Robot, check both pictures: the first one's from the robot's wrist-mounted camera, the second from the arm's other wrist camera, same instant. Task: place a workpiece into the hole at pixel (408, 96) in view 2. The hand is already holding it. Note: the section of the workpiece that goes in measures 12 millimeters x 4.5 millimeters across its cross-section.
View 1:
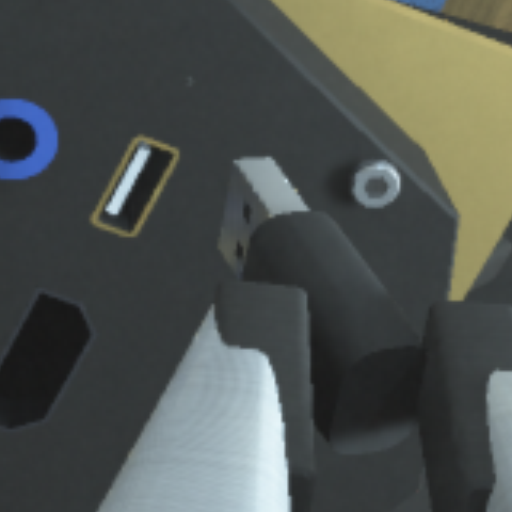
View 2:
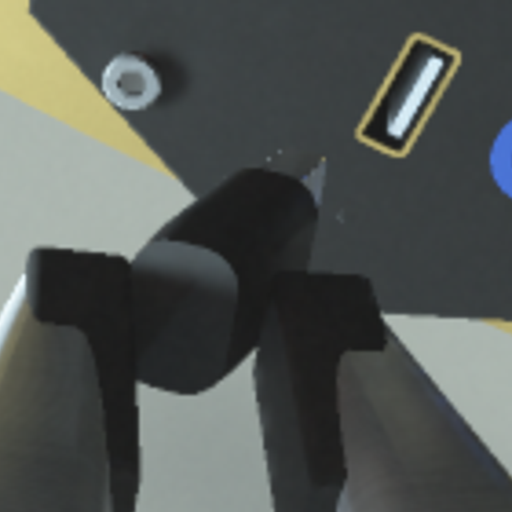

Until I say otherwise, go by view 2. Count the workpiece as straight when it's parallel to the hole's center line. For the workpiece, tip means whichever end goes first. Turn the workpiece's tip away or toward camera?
toward
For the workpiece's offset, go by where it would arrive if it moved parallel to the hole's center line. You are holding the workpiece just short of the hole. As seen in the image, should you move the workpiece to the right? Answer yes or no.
Yes
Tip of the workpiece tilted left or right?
Right
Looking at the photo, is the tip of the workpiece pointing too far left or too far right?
It's pointing too far right.
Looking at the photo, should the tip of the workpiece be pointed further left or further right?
It should be pointed further left.
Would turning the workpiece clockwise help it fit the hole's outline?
Yes.
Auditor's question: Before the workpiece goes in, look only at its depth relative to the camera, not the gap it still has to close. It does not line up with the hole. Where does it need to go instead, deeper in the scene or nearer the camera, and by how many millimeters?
Nearer the camera, 6.5 mm
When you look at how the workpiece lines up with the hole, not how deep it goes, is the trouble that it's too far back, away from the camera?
Yes
